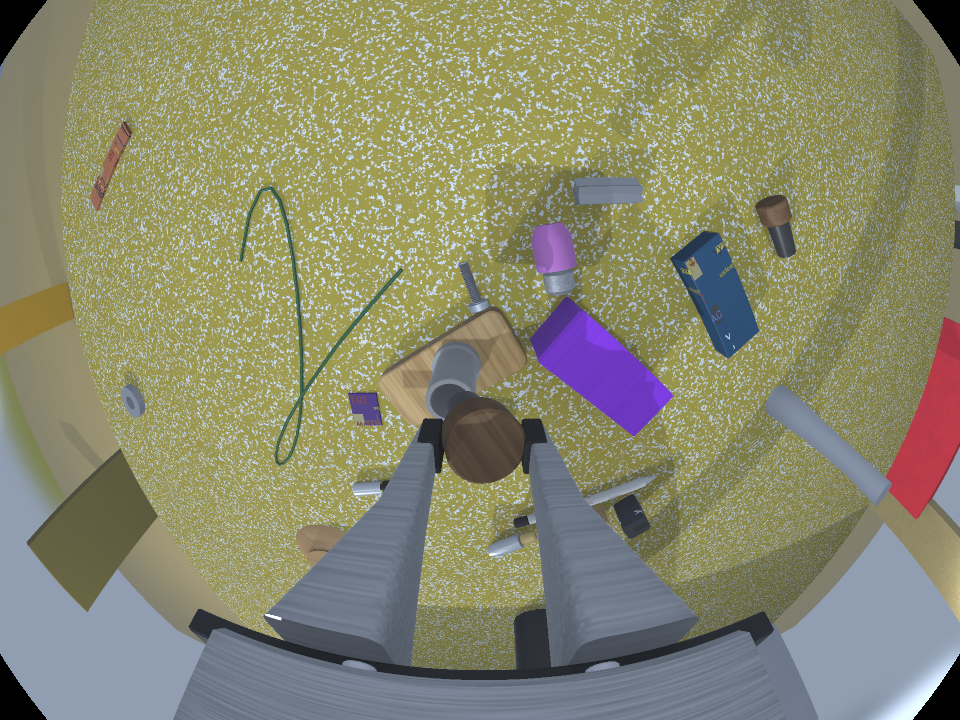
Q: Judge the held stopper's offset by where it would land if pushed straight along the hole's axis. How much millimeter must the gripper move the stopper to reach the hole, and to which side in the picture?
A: 6.8 mm to the left
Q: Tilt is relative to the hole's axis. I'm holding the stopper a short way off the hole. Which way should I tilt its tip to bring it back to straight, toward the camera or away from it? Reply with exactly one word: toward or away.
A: toward
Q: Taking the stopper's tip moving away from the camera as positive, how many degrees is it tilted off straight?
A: 14°
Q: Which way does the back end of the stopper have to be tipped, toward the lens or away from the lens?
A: Away from the lens
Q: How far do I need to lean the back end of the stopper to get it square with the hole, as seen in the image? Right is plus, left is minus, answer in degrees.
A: -10°
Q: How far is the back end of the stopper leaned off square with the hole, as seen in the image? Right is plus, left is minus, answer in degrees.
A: 10°
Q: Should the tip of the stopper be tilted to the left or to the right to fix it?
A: The tip should be tilted to the right.
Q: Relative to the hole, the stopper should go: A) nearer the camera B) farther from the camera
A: B
